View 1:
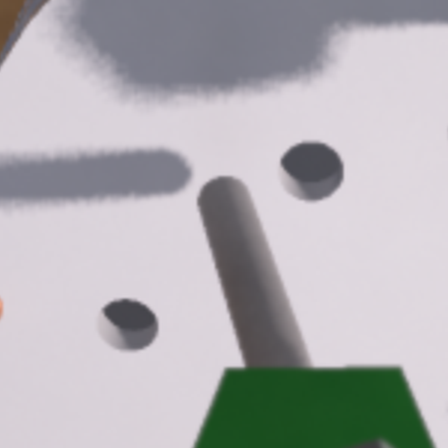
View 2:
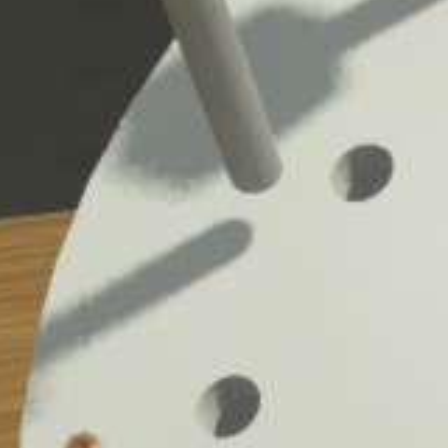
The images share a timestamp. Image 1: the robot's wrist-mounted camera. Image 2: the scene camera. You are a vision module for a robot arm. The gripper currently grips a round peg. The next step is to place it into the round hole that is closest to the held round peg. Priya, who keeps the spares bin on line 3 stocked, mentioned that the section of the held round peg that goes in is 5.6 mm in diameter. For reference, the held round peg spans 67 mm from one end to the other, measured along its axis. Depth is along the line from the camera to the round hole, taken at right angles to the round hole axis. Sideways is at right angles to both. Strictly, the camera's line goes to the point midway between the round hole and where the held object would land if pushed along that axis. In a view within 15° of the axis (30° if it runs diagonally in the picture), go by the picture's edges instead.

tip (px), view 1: (224, 200)
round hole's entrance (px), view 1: (311, 171)
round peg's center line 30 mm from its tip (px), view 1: (275, 355)
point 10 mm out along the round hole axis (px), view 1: (311, 215)
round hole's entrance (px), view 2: (361, 172)
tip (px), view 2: (256, 171)
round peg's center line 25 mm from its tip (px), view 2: (197, 8)
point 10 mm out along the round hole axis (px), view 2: (325, 119)
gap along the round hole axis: 7.4 mm
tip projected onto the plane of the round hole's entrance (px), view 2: (284, 209)
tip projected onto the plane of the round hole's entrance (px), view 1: (227, 169)
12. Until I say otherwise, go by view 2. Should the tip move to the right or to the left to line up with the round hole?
right
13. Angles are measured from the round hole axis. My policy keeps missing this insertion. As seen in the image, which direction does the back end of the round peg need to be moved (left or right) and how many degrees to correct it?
Left, 11 degrees
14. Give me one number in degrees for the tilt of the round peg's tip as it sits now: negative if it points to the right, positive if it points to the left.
+11°
